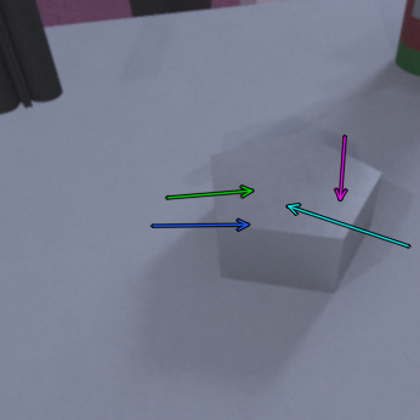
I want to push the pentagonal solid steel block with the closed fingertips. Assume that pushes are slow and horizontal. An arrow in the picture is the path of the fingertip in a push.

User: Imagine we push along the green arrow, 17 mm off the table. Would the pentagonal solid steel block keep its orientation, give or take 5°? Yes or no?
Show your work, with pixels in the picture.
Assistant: The push goes from [167, 197] to [251, 190].
In the picture, it goes mostly right.
The center of mass is at [288, 207]. Projected to the push's height, it's at [289, 198].
The push's line passes above the center of mass.
Pushing right, above the center of mass, turns it clockwise.
Answer: No
